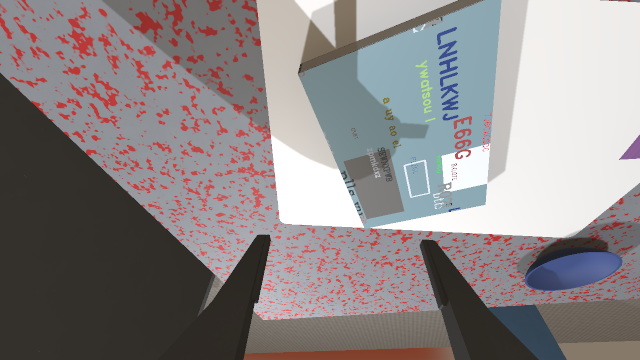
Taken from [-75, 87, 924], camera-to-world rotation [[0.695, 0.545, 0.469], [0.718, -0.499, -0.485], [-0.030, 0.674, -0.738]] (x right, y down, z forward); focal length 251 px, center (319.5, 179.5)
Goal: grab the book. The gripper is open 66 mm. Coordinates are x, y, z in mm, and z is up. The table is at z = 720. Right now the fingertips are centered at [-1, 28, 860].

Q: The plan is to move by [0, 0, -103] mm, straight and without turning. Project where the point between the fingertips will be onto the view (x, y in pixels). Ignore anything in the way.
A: [339, 122]

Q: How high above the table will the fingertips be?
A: 37 mm

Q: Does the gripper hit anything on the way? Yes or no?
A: No
